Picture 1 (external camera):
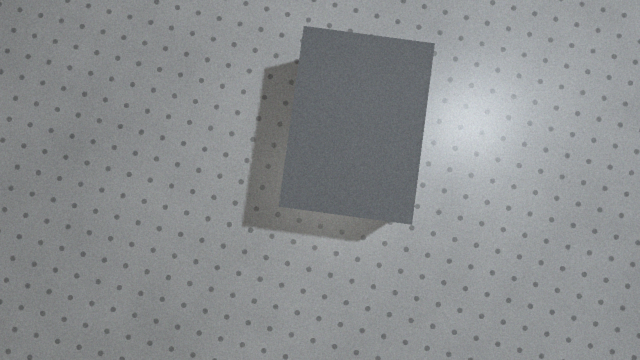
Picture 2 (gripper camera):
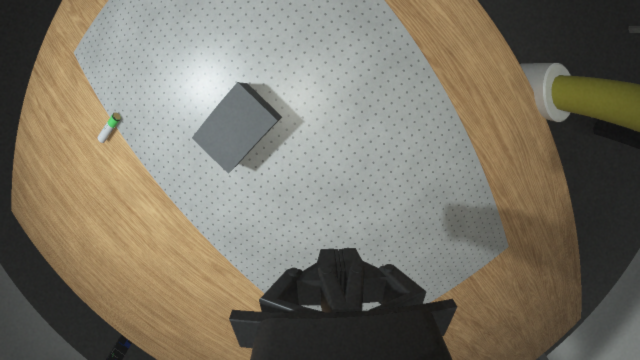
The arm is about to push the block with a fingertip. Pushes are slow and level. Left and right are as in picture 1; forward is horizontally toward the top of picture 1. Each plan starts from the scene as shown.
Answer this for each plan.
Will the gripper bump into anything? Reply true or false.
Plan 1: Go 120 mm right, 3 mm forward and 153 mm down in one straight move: true
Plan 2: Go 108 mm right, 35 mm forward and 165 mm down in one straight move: true
